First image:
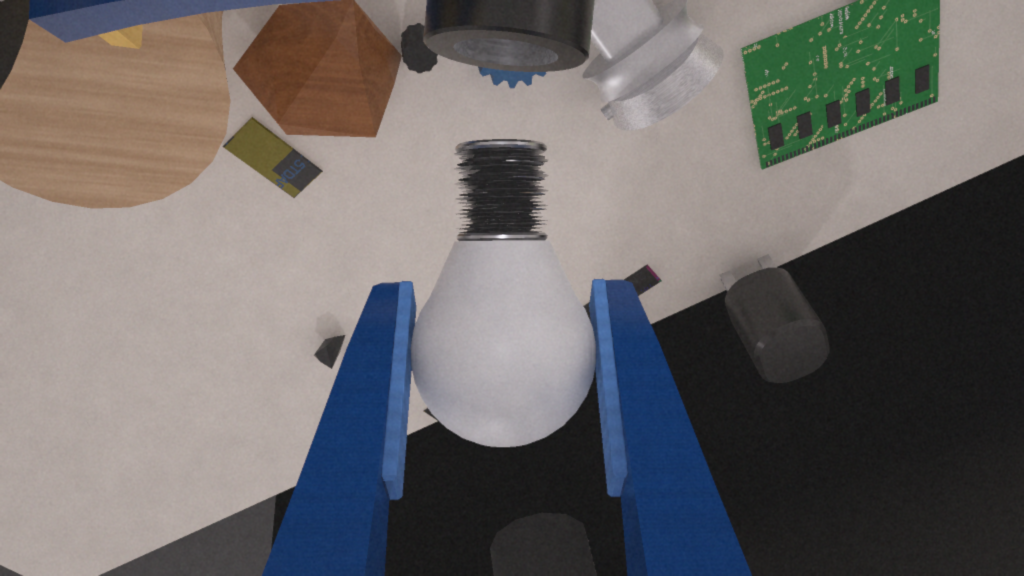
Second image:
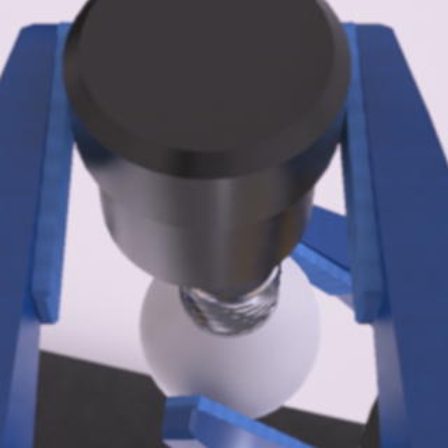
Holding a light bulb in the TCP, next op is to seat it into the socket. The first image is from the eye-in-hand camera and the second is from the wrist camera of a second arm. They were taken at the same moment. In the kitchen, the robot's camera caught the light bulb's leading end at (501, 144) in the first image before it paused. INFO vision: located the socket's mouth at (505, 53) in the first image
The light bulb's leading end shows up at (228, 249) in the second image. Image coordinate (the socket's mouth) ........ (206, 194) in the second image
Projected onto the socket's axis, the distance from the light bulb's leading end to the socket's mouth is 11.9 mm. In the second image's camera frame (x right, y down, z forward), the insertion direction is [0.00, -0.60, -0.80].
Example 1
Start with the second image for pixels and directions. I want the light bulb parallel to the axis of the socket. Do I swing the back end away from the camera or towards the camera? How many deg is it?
6.0° towards
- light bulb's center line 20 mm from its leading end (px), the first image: (502, 304)
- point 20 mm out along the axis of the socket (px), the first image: (490, 210)
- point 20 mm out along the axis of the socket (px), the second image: (206, 284)
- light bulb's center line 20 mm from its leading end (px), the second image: (229, 310)
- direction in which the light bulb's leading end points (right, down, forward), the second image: [-0.03, -0.52, -0.86]
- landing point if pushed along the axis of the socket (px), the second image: (230, 193)
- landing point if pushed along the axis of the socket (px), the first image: (510, 49)
